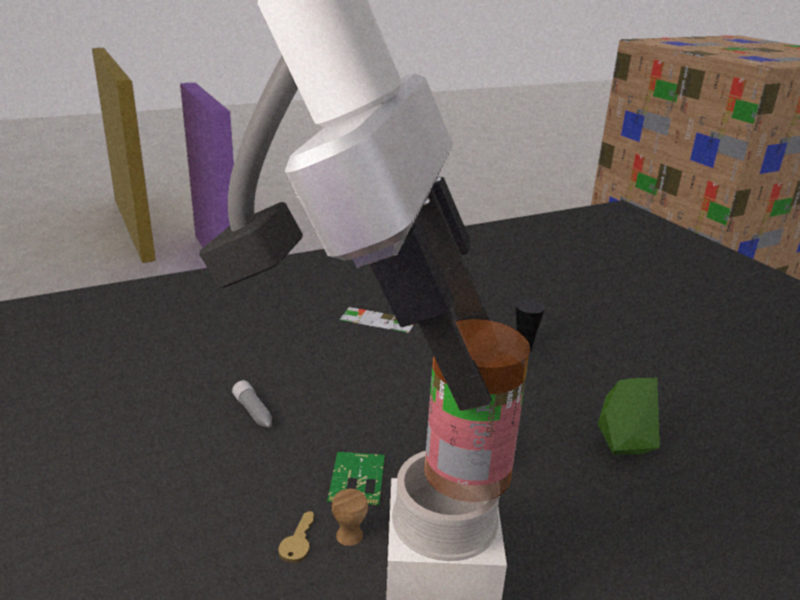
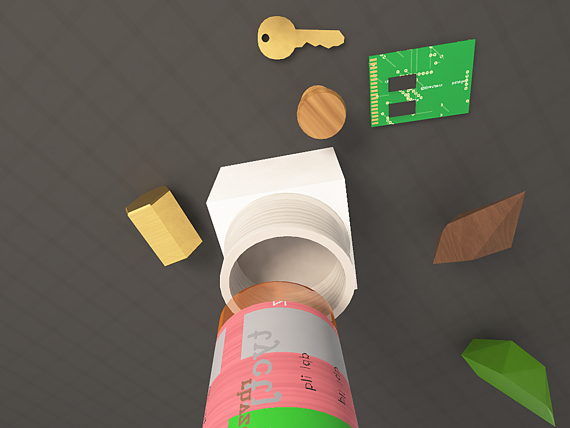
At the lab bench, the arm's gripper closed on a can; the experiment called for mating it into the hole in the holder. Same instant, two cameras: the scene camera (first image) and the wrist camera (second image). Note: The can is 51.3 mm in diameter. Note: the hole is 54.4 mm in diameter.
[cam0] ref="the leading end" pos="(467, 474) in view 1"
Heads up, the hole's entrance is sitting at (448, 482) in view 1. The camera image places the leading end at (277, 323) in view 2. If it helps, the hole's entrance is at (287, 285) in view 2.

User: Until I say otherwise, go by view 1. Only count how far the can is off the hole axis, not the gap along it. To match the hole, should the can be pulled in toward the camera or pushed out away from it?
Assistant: Pushed out
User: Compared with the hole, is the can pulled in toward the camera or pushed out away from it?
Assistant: Pulled in
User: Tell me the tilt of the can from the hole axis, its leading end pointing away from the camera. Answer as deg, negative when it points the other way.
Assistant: -2.2
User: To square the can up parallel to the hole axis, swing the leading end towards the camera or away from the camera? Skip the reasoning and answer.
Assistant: away
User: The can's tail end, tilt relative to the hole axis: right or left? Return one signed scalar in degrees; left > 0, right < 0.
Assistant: -0.2
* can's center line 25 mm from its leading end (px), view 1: (471, 440)
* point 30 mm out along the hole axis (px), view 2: (288, 335)
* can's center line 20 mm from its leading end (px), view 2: (278, 360)
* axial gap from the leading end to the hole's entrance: 12.5 mm
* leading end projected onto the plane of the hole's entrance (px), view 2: (277, 303)
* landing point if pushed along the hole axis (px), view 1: (465, 490)
